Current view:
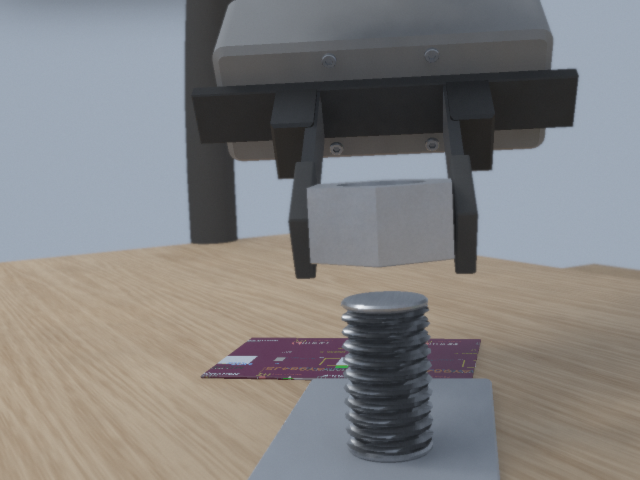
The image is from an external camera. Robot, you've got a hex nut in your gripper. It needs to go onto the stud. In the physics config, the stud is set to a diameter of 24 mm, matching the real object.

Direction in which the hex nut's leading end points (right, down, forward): [0.05, 0.99, 0.11]
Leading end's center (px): (384, 256)

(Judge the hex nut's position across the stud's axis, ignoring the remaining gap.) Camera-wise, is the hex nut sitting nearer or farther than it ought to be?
farther

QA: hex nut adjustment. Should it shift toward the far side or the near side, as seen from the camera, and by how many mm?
Near side, 13.7 mm
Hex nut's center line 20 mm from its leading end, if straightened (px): (381, 184)
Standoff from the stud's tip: 9.4 mm
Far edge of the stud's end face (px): (384, 291)
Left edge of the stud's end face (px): (343, 299)
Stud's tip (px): (384, 298)

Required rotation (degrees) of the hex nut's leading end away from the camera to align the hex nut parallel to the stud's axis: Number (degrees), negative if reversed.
0
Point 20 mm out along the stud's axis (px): (381, 223)
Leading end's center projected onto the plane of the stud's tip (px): (385, 289)

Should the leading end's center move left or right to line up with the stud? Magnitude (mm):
Left, 0.4 mm
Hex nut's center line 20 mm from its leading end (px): (381, 184)
